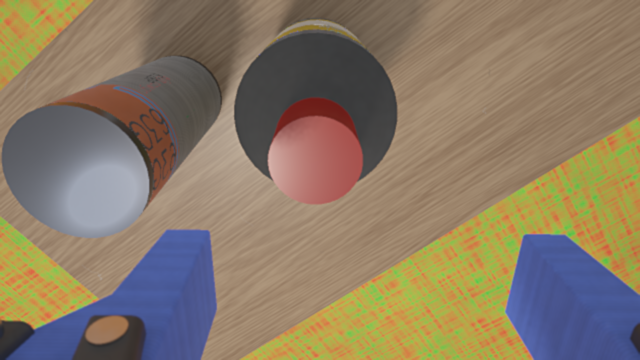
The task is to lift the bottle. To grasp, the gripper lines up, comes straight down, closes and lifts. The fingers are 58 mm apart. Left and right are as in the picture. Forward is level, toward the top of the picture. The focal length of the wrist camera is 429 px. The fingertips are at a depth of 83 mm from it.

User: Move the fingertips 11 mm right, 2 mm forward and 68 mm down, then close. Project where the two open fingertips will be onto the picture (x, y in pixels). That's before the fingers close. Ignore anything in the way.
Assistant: [290, 147] and [461, 150]

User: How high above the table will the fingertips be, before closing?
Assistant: 144 mm

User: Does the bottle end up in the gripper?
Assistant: No

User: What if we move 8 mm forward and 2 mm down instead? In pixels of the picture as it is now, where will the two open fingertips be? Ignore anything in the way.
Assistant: [211, 231] and [517, 235]

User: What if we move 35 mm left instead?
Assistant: [32, 272] and [334, 276]

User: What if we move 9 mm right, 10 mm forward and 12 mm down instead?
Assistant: [264, 198] and [540, 202]

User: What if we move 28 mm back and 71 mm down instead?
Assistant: [263, 221] and [419, 223]
